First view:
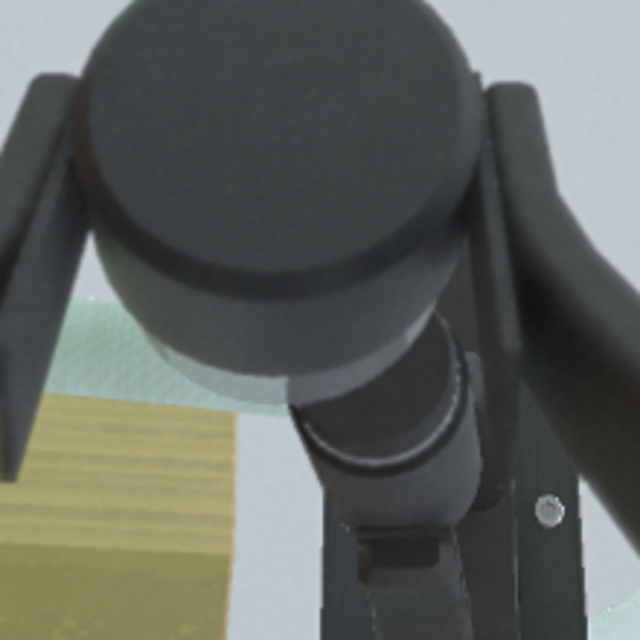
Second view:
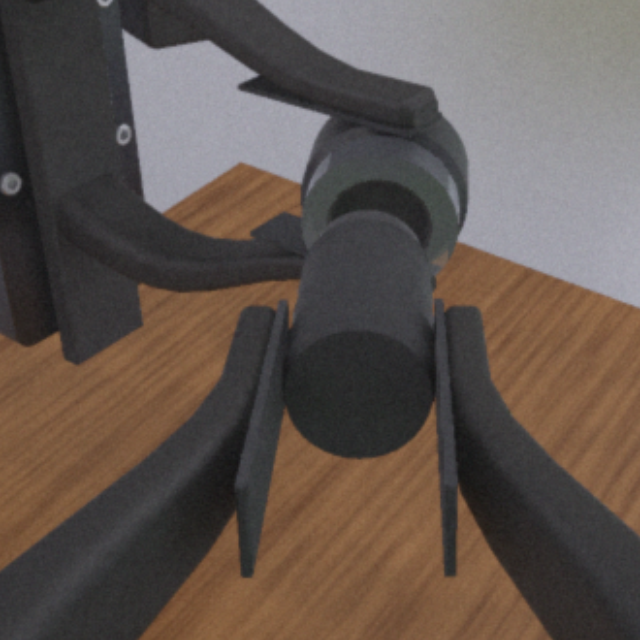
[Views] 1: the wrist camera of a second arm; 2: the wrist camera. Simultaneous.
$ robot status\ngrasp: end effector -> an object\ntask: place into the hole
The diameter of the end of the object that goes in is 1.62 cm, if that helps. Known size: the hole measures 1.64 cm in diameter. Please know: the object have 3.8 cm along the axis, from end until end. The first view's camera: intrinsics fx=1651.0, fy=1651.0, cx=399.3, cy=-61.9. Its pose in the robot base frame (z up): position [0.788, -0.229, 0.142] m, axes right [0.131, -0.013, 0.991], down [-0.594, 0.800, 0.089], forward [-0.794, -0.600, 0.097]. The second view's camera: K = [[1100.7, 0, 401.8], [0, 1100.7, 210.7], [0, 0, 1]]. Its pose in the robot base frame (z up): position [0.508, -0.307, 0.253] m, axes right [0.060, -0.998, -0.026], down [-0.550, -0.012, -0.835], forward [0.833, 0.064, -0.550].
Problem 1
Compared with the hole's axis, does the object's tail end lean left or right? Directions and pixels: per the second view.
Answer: Right

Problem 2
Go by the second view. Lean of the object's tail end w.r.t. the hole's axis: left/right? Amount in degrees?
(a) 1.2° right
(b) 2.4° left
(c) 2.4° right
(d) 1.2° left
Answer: c

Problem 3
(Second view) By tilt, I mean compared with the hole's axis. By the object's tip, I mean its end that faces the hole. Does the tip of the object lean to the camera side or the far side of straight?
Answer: It leans to the far side, by 7.1°.

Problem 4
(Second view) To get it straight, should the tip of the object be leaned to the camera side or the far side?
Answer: Lean it 7.1° to the camera side.

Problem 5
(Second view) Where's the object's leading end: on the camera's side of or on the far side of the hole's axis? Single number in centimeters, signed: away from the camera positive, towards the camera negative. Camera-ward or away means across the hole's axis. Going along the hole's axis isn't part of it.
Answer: -0.78

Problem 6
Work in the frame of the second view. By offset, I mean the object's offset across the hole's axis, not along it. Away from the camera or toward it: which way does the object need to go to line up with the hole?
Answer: away
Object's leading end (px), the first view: x=371, y=361
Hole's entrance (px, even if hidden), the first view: x=283, y=250
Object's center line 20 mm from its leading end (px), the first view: x=389, y=424
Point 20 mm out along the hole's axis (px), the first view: x=288, y=346
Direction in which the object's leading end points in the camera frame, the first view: [-0.08, -0.55, -0.83]
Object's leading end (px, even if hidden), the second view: x=368, y=259
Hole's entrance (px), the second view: x=379, y=227
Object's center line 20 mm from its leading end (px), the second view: x=363, y=322
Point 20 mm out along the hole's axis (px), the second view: x=368, y=289
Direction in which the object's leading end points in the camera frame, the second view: [0.00, -0.36, 0.93]
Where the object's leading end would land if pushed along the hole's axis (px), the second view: x=381, y=185
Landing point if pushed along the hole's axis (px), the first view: x=377, y=247
